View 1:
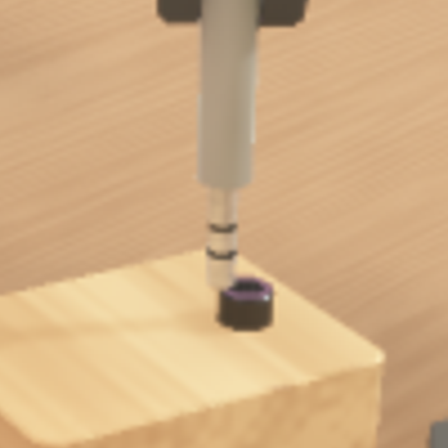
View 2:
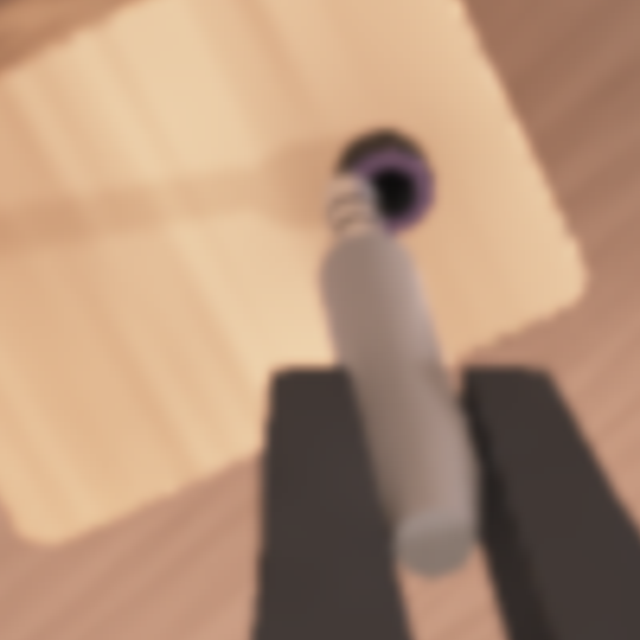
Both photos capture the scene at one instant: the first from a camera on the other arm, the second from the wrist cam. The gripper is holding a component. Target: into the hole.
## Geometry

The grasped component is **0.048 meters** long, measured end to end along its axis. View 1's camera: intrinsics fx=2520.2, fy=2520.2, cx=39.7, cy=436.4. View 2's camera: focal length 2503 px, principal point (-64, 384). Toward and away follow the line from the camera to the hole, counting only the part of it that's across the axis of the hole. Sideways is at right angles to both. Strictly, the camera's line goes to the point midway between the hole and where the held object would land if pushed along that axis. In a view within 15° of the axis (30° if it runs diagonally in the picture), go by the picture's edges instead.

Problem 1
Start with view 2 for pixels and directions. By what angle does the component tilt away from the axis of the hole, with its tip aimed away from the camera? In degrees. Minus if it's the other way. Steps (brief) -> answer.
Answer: Tip at (346, 194)
30 mm back along its center line: (395, 388)
If it were straight, that would be at (409, 372)
The difference has a component of 9.9 px farther from the camera
At about 15.07 px/mm, that's 9.9 / 15.07 = 0.7 mm
Its tail end leans asin(0.7 / 30) = 1° that way, so its tip points closer to the camera
Answer: -1
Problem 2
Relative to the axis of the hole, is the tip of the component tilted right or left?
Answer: right
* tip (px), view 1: (220, 285)
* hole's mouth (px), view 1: (246, 287)
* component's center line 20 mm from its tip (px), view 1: (226, 129)
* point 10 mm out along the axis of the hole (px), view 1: (251, 209)
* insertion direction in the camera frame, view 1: [-0.02, 0.88, 0.48]
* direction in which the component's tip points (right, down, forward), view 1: [0.01, 0.86, 0.51]
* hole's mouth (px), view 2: (389, 194)
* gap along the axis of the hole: 0.2 mm
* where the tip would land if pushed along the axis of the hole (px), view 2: (345, 193)
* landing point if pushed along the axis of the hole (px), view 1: (220, 287)
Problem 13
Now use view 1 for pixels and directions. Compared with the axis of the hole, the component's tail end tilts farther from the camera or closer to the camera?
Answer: closer
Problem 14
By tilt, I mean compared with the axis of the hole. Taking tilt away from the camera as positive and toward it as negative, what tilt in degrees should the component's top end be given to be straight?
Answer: +2°
